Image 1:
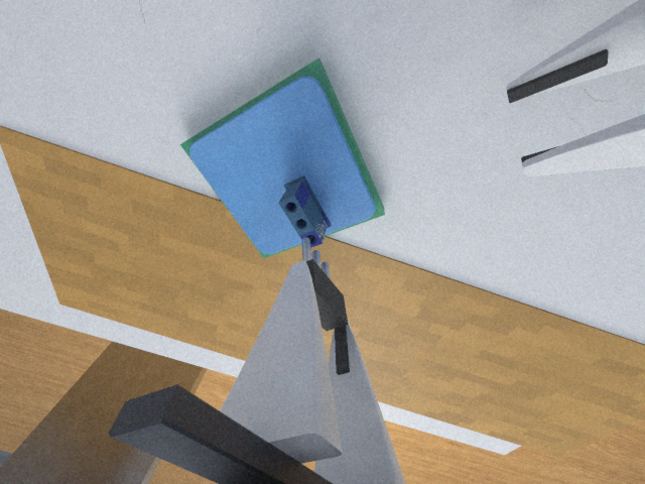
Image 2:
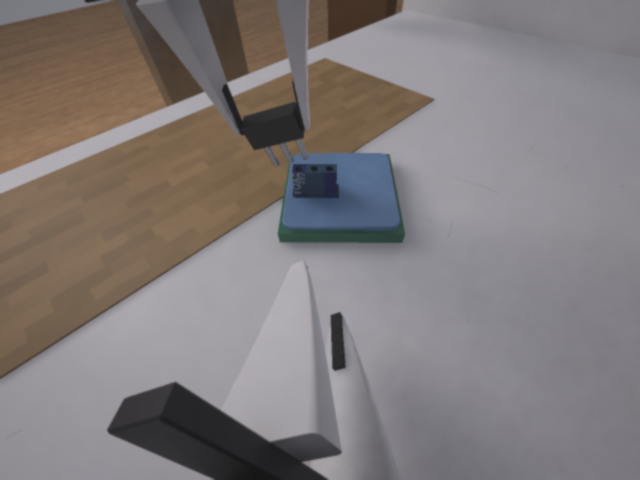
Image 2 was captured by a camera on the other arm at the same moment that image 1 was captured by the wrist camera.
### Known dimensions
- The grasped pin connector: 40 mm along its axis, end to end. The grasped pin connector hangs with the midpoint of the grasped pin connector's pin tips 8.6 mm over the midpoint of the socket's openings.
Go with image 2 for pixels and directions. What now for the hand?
Tilt the grasped pin connector's tail end 16 degrees right and 4 degrees farther from the camera, pivoting on its leading end. Move the grasped pin connector 17 mm right. Then slide it straight in.
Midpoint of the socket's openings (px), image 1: [301, 223]
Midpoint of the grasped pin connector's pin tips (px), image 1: [315, 252]
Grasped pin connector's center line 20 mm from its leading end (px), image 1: [318, 279]
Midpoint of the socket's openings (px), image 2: [314, 168]
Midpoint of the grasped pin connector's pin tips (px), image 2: [291, 161]
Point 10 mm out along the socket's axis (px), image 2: [313, 157]
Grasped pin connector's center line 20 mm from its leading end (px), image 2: [280, 140]
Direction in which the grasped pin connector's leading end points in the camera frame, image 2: [0.30, 0.50, 0.81]
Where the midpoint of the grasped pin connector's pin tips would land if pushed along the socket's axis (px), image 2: [292, 170]
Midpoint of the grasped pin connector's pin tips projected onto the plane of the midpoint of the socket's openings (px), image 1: [318, 244]
